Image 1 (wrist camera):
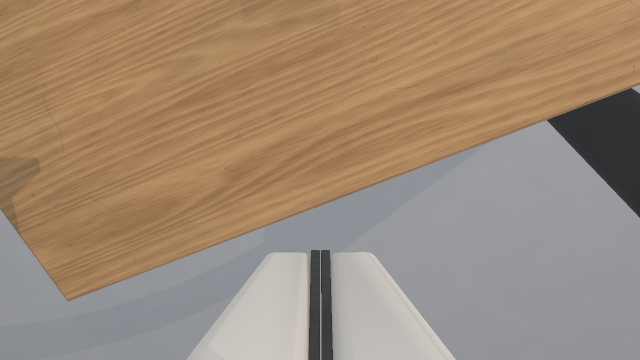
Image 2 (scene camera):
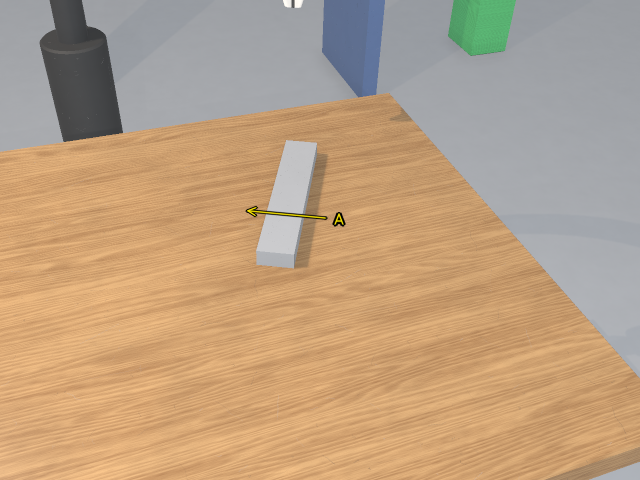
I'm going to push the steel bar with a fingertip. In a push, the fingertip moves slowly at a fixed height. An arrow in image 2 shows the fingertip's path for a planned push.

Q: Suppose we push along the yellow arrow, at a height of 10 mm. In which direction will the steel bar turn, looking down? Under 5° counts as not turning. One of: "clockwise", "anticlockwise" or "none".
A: clockwise
